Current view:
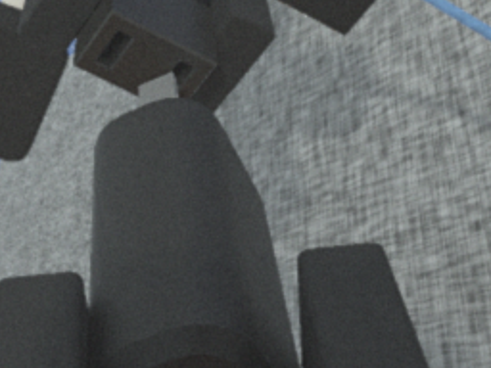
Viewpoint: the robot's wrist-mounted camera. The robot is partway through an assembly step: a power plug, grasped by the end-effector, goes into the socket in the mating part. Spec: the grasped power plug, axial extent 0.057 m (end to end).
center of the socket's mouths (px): (145, 65)
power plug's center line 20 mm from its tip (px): (181, 194)
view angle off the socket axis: 39°
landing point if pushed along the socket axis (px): (172, 79)
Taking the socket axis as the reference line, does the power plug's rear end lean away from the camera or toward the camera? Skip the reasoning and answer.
toward
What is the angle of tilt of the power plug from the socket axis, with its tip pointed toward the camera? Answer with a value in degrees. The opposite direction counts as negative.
-4
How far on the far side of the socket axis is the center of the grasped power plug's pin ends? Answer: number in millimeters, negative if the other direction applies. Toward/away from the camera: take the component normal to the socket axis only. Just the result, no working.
3.2
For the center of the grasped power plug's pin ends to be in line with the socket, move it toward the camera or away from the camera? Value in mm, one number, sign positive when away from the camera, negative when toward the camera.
-3.2
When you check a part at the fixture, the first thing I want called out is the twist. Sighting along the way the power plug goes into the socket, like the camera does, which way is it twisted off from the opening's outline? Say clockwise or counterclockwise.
clockwise
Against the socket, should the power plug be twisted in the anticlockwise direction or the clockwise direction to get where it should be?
anticlockwise
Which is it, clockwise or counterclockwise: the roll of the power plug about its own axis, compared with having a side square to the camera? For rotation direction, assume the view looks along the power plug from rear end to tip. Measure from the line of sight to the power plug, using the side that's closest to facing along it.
counterclockwise
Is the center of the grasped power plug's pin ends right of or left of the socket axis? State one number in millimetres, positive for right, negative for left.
4.8
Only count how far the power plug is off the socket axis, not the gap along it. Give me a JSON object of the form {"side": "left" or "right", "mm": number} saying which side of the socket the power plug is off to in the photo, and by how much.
{"side": "right", "mm": 4.8}
